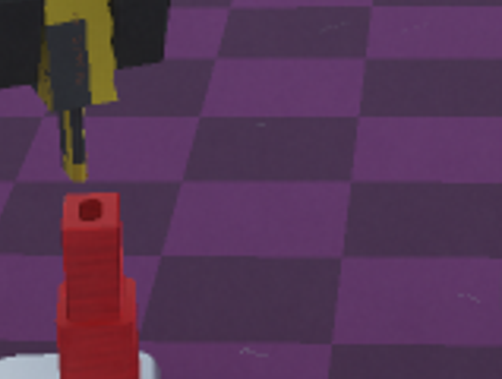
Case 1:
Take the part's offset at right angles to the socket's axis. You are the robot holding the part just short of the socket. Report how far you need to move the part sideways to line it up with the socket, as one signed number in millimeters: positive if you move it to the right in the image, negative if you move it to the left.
+2.3 mm
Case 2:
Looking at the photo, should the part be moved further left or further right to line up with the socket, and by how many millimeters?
Further right, 2.3 mm
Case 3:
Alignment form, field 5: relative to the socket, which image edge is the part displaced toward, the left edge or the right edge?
Left edge
